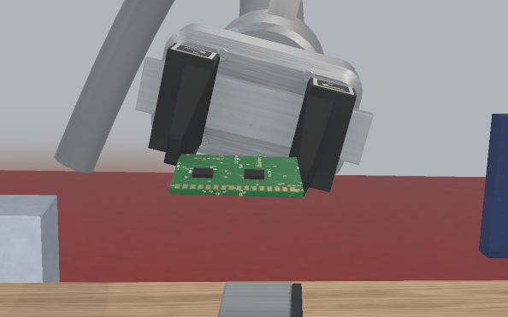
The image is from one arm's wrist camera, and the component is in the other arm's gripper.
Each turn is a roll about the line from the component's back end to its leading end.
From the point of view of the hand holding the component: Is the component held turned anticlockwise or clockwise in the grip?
clockwise
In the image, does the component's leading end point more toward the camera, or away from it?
toward
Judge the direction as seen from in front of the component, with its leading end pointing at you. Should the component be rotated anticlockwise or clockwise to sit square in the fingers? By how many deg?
11 degrees clockwise
